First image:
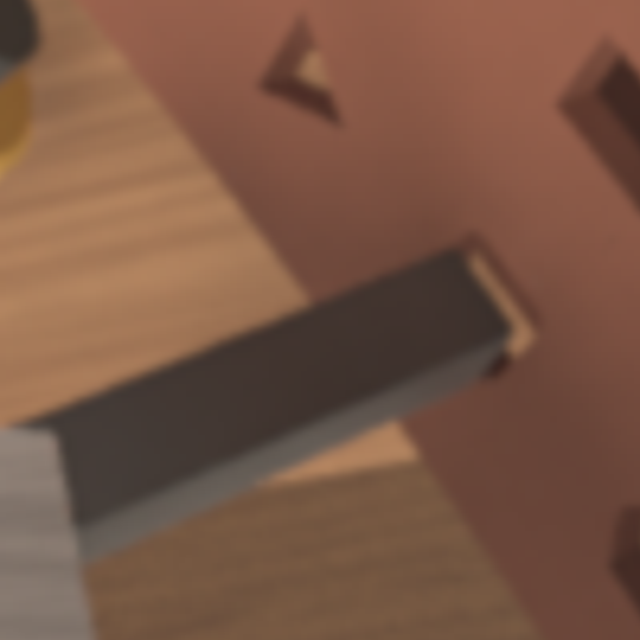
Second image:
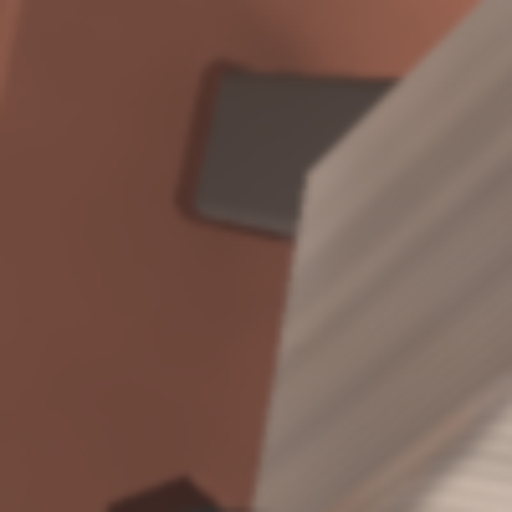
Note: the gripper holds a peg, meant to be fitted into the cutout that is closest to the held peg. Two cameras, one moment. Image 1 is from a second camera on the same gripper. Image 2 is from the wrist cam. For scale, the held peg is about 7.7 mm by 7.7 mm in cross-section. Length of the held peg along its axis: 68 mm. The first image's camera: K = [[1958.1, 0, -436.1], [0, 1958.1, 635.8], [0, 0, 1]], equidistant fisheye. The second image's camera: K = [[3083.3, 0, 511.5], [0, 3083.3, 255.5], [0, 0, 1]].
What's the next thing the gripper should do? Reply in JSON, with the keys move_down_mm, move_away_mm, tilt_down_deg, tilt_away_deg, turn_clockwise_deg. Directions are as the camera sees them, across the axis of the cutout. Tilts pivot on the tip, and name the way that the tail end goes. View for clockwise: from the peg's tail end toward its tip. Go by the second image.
{"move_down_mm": 0.0, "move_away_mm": 0.1, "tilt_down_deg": 0, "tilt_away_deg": 0, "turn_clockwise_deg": 0}
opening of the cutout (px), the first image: (480, 307)
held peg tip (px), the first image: (460, 317)
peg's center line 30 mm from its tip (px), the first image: (142, 455)
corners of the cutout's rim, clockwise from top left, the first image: (472, 223), (546, 322), (486, 389), (417, 294)
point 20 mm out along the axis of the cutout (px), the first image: (283, 393)
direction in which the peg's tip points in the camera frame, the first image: [0.88, -0.37, 0.29]
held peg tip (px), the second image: (277, 155)
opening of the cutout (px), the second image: (264, 153)
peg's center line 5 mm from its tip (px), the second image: (311, 159)
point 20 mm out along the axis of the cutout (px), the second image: (410, 170)
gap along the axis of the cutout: 2 mm
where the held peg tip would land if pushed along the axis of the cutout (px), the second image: (262, 154)
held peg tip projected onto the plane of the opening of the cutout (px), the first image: (480, 308)
